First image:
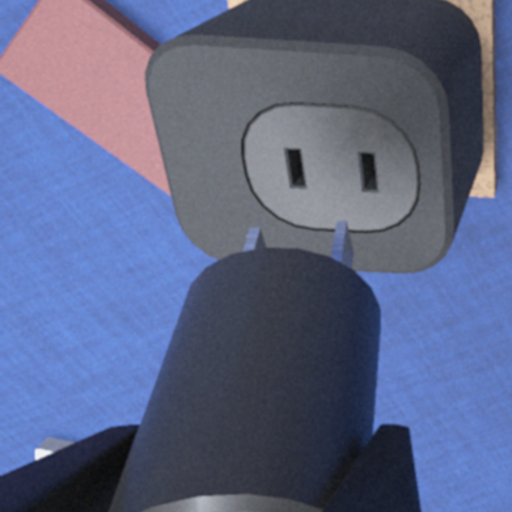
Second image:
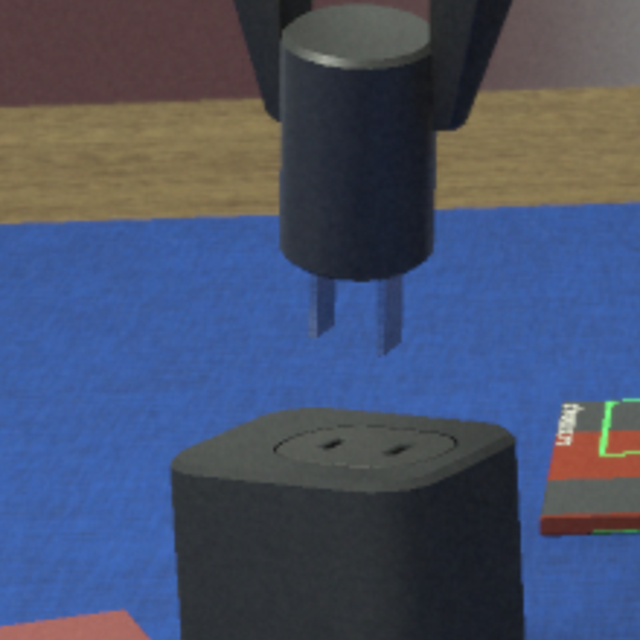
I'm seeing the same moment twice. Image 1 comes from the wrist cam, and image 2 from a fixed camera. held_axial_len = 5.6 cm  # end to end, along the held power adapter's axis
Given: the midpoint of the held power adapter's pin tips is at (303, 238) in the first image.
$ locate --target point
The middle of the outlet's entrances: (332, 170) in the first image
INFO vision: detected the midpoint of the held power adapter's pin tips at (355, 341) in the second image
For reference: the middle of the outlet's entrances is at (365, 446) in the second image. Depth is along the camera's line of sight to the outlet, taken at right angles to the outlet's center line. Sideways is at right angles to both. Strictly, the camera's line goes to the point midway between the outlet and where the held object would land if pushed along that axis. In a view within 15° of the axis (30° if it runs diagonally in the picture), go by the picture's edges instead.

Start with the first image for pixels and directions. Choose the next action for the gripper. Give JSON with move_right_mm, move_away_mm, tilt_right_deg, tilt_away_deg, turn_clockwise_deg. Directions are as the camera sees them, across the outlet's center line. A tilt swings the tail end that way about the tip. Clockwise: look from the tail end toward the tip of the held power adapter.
{"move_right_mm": -2.8, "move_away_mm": -2.0, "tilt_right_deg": -14, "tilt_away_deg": -1, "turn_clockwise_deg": 3}

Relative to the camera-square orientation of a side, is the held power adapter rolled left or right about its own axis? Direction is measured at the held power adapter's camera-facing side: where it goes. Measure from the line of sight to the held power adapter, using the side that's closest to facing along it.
left
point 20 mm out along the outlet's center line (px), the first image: (291, 223)
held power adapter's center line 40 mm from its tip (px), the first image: (260, 449)
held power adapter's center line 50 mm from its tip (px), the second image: (360, 64)
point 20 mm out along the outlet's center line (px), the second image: (359, 330)
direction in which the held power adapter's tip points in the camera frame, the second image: [-0.05, 0.90, 0.43]
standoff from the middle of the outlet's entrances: 19 mm
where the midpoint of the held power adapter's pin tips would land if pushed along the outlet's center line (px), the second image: (361, 451)
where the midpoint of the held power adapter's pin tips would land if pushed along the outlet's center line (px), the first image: (340, 187)

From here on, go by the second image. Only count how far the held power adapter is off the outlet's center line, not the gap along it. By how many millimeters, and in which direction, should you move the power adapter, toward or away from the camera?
3 mm away from the camera

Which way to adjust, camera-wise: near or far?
Far.
